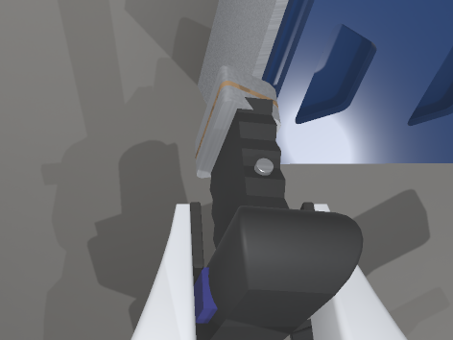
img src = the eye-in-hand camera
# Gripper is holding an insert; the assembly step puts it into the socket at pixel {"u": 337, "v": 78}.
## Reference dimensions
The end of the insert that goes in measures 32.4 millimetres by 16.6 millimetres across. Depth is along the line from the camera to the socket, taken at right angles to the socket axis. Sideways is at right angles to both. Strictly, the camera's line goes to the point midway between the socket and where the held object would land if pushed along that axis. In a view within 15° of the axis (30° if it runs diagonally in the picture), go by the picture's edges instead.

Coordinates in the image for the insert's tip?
(235, 108)

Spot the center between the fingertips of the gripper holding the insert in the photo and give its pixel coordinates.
(246, 217)

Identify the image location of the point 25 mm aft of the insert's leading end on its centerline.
(243, 184)

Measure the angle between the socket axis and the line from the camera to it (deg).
44

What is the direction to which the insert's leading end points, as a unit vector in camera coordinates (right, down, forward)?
[0.00, -0.86, 0.51]

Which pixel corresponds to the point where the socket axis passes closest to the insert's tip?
(349, 92)

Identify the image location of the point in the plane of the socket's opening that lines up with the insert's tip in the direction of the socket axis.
(227, 94)

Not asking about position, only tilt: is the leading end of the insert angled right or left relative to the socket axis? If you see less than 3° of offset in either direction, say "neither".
Right

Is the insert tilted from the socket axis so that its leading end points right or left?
Right

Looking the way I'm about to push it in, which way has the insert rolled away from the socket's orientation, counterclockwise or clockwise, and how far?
Counterclockwise, 3°.

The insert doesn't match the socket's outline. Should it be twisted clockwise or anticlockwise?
clockwise

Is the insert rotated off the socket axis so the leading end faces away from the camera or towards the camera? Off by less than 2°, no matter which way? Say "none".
Towards

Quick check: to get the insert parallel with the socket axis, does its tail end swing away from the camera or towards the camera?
Towards

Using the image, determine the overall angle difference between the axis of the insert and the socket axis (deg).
18
